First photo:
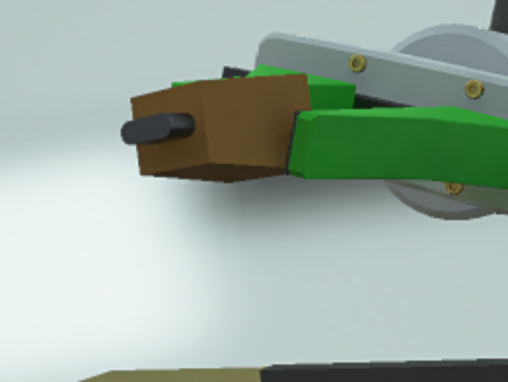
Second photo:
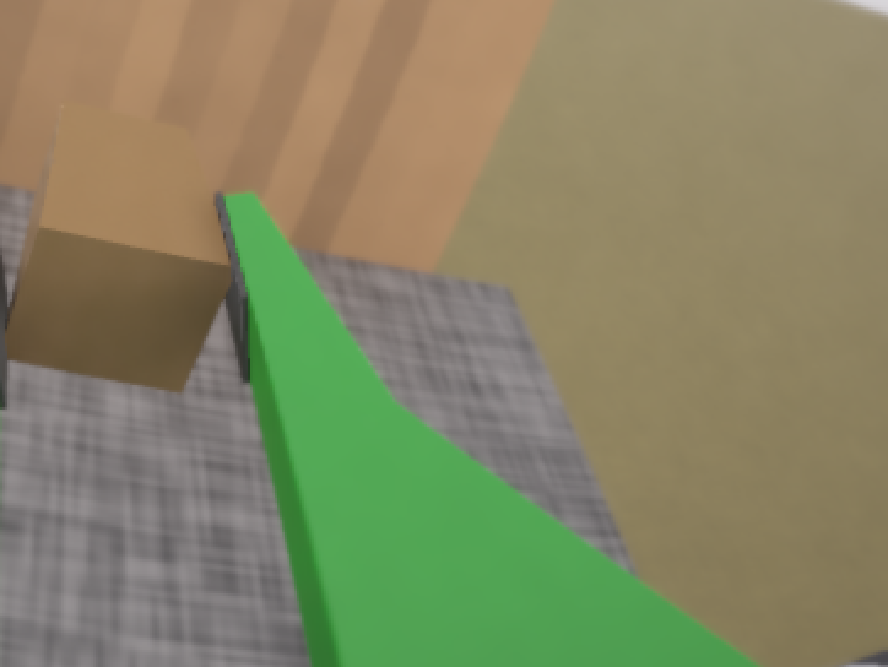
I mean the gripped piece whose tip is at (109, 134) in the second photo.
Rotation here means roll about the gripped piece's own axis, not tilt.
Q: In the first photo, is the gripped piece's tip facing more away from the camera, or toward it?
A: toward

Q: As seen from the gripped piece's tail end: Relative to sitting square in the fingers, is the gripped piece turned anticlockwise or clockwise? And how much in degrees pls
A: clockwise, 21 degrees

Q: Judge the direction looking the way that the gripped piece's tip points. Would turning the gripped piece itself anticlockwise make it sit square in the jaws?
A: yes
